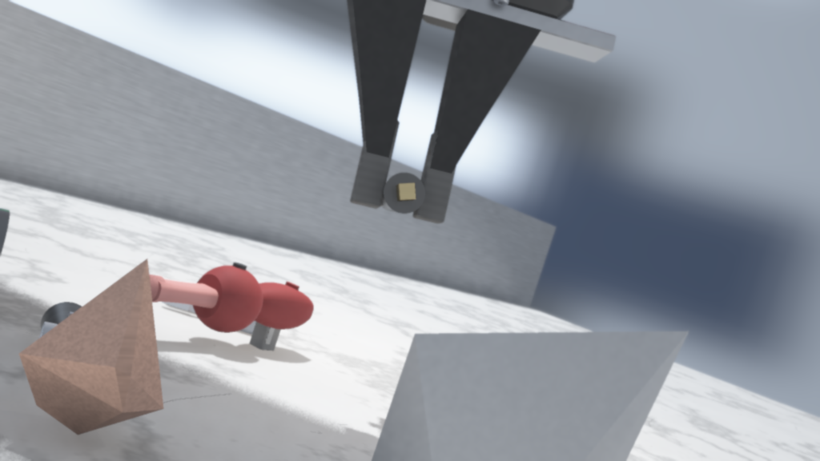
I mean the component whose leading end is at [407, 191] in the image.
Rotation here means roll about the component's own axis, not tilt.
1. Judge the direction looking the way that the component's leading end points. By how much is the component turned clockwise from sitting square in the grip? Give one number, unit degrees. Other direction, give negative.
17.3
